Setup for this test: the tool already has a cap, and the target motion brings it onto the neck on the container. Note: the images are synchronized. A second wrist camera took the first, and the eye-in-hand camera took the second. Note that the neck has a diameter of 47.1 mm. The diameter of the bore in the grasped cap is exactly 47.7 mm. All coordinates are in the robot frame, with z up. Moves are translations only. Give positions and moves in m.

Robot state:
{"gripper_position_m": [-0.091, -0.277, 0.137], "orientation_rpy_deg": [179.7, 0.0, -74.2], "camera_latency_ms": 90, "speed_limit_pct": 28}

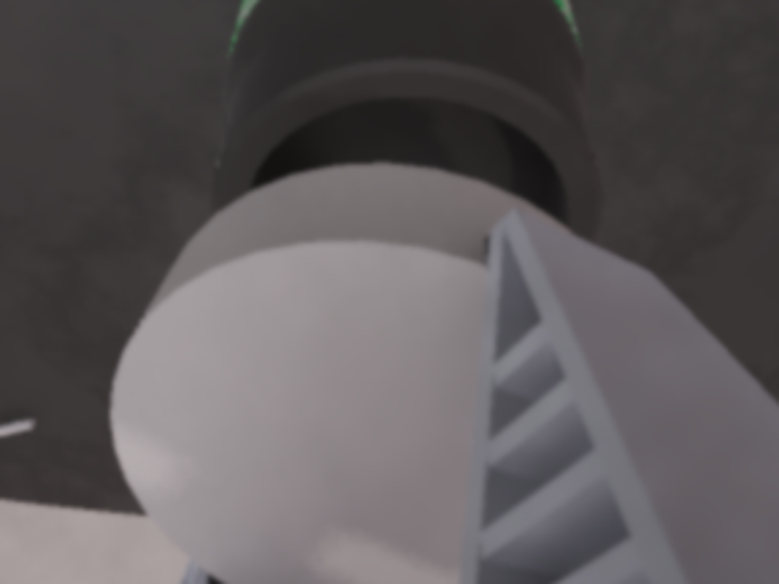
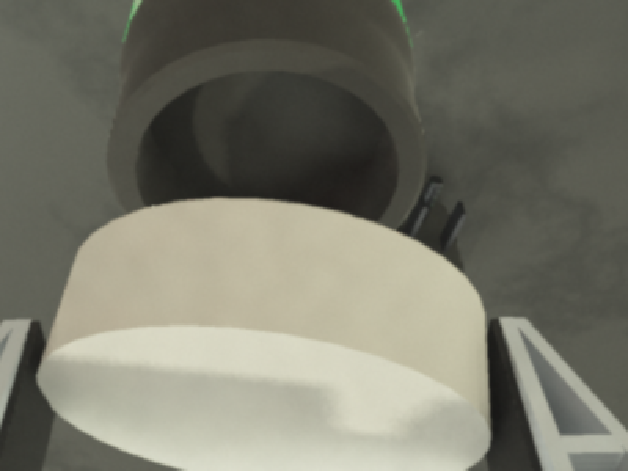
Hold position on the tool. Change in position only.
[0.000, 0.000, 0.000]

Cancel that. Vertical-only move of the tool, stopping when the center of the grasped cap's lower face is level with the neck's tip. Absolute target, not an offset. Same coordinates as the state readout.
[-0.091, -0.277, 0.114]

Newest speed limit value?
28%
